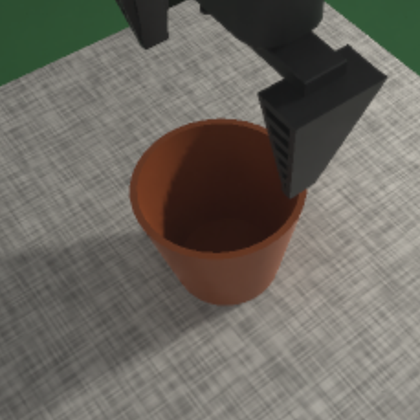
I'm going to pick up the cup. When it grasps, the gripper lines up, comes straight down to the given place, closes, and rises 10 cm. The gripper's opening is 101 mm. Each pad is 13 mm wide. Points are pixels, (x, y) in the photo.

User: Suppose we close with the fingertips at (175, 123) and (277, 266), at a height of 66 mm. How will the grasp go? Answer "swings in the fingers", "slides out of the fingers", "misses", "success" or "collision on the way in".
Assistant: success
